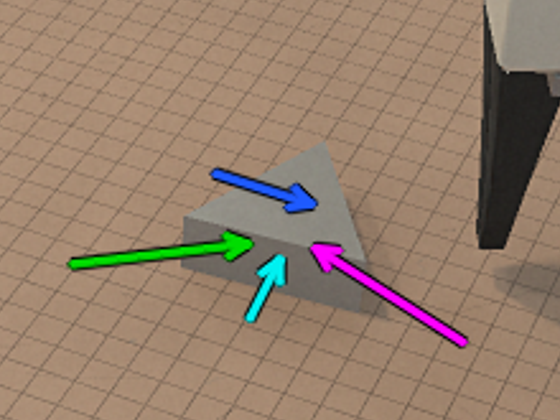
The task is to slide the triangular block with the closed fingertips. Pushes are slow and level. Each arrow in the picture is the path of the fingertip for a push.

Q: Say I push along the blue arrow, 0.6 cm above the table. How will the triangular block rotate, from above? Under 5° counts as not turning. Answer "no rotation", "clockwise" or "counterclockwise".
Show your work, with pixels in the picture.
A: The push goes from (215, 173) to (311, 204).
In the picture, it goes mostly right.
The center of mass is at (289, 230). Projected to the push's height, it's at (287, 240).
The push's line passes above the center of mass.
Pushing right, above the center of mass, turns it clockwise.
Answer: clockwise
